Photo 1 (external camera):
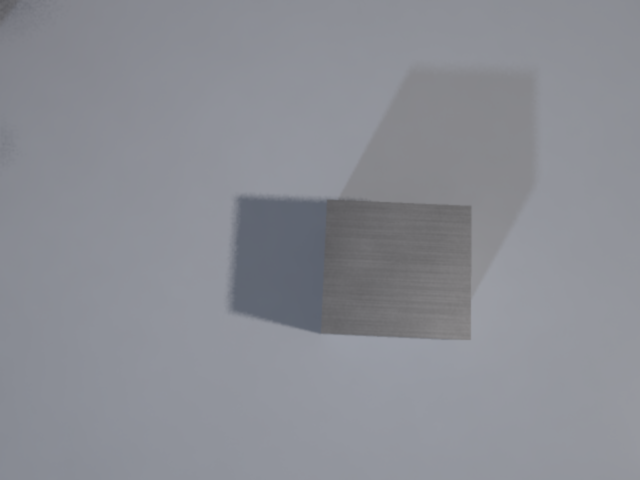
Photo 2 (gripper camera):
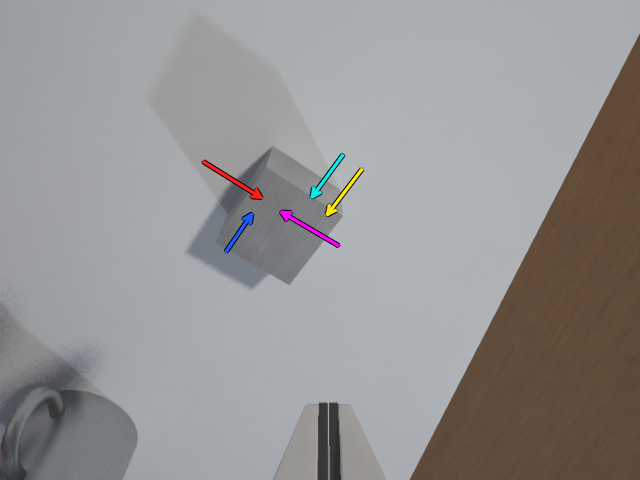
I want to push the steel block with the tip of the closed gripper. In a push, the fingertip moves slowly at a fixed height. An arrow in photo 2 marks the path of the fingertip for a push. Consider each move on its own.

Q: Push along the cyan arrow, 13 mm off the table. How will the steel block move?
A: It slides, and turns clockwise by about 5° (seen from above).

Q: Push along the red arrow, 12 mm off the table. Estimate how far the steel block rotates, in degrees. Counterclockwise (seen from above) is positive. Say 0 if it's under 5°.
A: 0
